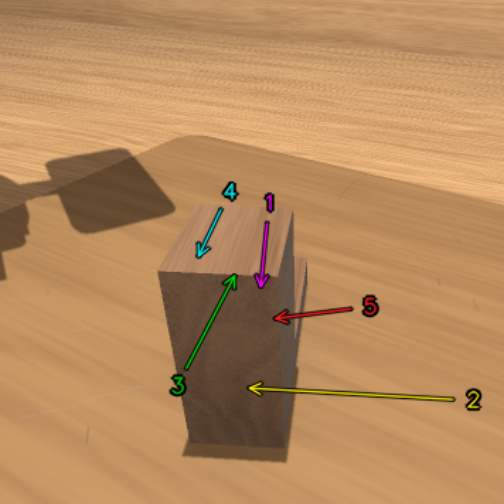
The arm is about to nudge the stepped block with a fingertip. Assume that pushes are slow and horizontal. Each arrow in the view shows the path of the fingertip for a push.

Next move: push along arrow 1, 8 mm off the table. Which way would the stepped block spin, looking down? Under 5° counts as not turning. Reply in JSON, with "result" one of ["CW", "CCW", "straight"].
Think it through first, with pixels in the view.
The push goes from [267, 222] to [260, 286].
In the view, it goes mostly down.
The center of mass is at [247, 321]. Projected to the push's height, it's at [250, 361].
The push's line passes through the center of mass.
Pushing down, through the center of mass, slides it with almost no turn.
Answer: {"result": "straight"}
